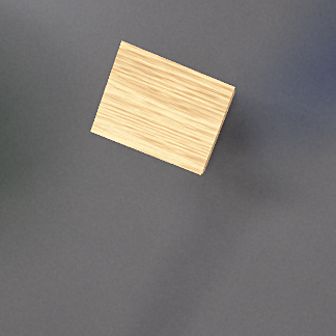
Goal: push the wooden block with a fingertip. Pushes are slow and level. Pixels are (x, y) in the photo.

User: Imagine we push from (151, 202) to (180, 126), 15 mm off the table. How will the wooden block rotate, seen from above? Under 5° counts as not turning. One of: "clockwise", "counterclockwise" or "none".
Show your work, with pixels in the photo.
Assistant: In the photo, it goes mostly up.
The center of mass is at (166, 110).
The push's line passes right of the center of mass.
Pushing up, right of the center of mass, turns it counterclockwise.
Answer: counterclockwise
